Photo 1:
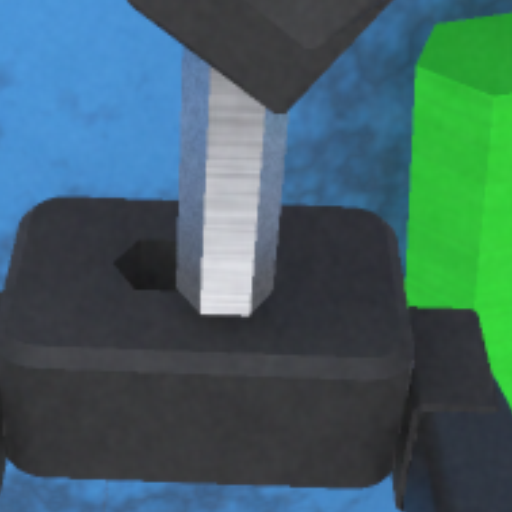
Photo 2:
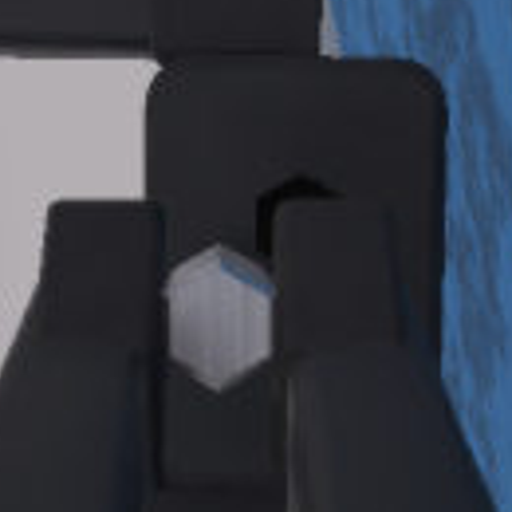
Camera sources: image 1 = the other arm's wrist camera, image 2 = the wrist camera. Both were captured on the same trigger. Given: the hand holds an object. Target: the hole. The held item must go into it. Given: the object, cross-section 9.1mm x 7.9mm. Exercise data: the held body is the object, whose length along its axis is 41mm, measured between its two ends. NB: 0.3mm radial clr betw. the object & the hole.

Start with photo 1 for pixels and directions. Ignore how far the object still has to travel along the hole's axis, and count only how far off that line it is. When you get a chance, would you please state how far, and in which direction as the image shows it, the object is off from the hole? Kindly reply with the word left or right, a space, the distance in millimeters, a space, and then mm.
right 6 mm
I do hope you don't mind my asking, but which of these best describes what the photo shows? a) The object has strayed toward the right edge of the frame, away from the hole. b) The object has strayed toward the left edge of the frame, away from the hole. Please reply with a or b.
a
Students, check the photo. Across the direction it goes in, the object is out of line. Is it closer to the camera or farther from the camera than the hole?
Closer
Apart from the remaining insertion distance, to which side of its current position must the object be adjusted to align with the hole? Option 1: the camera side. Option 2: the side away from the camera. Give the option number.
2
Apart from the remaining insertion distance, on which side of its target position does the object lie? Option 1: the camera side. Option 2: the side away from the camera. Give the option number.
1
